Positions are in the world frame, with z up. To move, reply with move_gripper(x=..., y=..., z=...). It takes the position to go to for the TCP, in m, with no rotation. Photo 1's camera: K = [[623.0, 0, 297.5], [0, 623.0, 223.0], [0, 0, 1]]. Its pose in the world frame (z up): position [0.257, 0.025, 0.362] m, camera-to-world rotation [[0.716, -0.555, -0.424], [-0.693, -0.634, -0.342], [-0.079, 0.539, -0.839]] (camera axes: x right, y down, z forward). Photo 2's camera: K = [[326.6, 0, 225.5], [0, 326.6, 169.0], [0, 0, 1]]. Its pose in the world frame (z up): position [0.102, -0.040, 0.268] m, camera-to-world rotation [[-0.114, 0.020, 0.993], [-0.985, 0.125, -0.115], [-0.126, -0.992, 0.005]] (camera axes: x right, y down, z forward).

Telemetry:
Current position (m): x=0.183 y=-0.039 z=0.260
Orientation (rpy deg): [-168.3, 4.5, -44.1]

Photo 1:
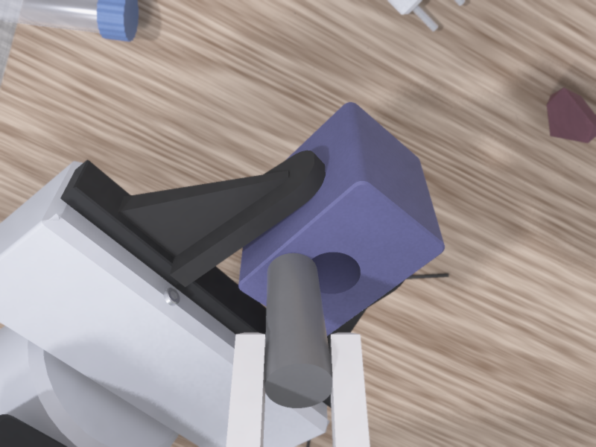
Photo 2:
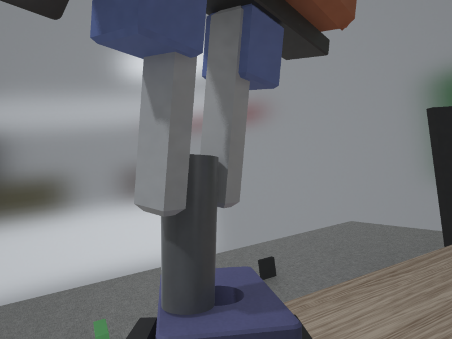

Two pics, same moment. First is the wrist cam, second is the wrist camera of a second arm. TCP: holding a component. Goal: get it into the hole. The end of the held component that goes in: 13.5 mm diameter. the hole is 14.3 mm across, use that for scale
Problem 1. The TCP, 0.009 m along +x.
move_gripper(x=0.192, y=-0.039, z=0.260)
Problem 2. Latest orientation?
[-168.3, 4.5, -44.1]
